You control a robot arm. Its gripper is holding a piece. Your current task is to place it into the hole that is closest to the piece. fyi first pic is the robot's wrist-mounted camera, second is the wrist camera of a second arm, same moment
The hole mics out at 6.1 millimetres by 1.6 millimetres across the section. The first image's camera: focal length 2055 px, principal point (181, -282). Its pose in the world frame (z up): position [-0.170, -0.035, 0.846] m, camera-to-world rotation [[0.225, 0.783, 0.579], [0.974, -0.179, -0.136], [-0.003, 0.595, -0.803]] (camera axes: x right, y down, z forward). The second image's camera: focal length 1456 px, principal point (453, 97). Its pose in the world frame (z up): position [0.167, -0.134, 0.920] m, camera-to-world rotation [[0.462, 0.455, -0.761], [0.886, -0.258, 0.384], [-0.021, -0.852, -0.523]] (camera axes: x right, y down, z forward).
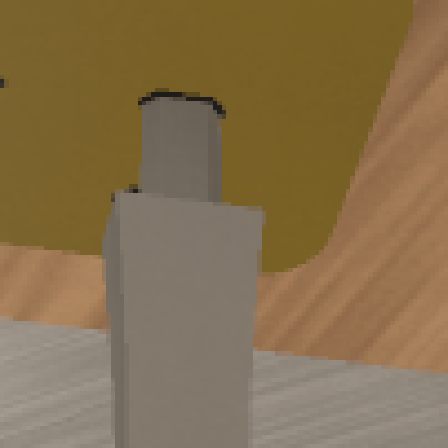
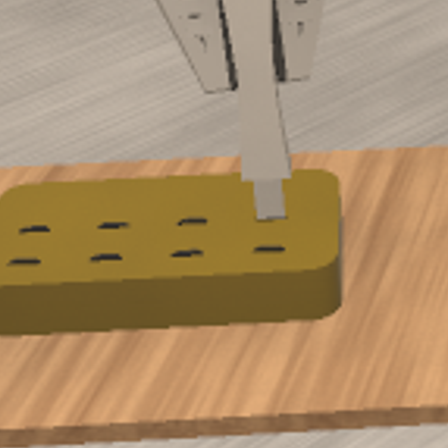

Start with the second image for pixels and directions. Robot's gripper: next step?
It's lined up and straight, so slide it straight in.
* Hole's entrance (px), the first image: (183, 103)
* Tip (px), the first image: (182, 104)
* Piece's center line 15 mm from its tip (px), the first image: (182, 275)
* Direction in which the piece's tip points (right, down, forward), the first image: [0.00, -0.59, 0.80]
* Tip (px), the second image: (271, 216)
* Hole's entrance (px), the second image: (271, 217)
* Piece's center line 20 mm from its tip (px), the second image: (262, 133)
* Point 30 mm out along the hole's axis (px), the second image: (258, 90)
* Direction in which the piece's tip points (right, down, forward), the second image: [0.02, 0.85, 0.52]
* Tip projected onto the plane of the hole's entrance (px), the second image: (271, 217)
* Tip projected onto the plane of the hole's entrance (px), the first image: (182, 103)
